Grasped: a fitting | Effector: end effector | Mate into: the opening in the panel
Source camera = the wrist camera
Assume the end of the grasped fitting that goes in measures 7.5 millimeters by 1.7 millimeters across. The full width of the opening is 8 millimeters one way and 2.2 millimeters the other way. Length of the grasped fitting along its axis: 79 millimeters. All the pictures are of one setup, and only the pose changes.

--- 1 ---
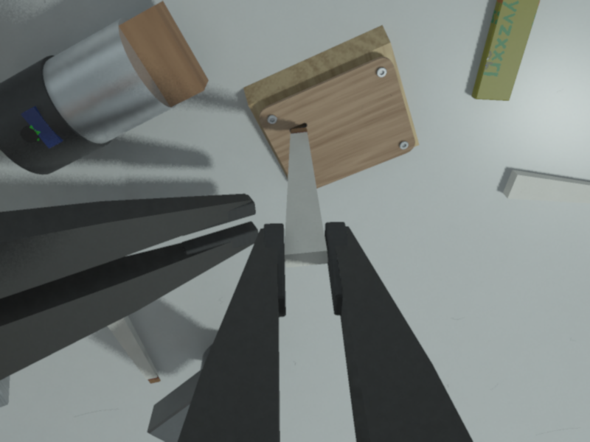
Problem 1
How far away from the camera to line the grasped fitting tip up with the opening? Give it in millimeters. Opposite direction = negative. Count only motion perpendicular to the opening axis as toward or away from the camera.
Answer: 0

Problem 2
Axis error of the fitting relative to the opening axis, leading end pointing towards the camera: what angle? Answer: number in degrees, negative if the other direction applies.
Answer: 0.9

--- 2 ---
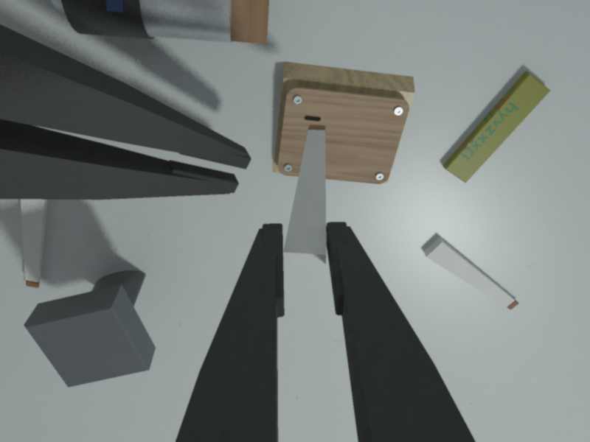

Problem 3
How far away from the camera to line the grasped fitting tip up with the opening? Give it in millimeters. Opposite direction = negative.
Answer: 9

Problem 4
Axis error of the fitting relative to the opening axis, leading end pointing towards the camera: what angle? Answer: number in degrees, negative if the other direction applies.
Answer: 3.5

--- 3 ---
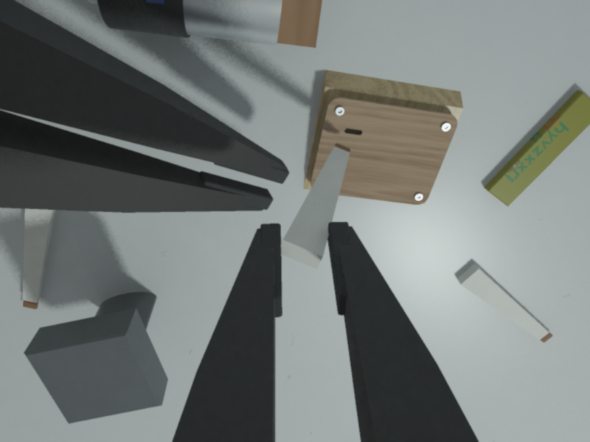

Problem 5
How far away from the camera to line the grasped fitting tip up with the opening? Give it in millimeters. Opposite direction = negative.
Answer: -2

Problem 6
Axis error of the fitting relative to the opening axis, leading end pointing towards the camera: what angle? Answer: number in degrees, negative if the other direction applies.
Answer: -6.7

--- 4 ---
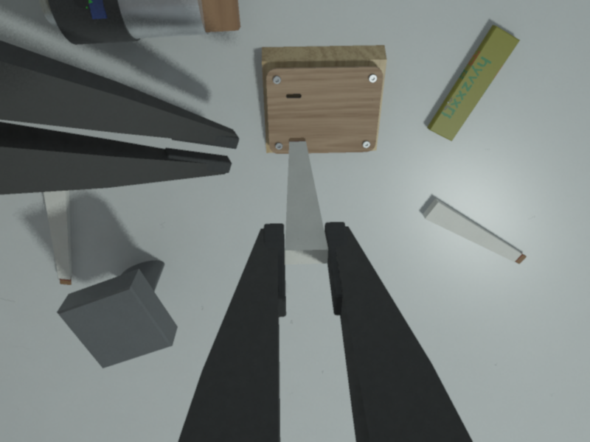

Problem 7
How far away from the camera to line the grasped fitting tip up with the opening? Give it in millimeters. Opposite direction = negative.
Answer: 0

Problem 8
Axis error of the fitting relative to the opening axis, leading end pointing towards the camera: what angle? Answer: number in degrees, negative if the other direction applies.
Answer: 0.0

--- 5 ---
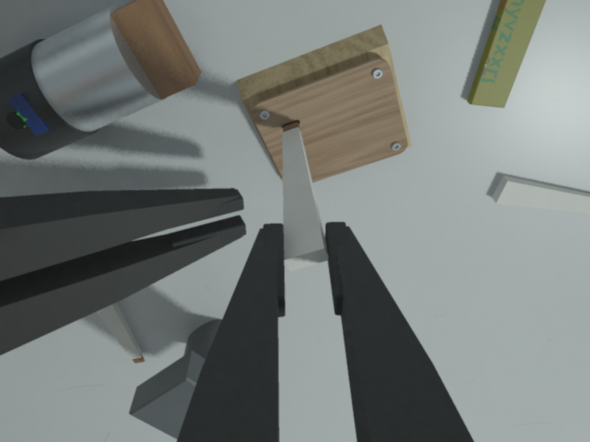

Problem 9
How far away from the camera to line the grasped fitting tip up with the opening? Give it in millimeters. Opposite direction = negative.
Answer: 0

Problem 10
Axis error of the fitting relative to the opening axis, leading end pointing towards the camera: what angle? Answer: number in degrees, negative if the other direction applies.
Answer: 0.0
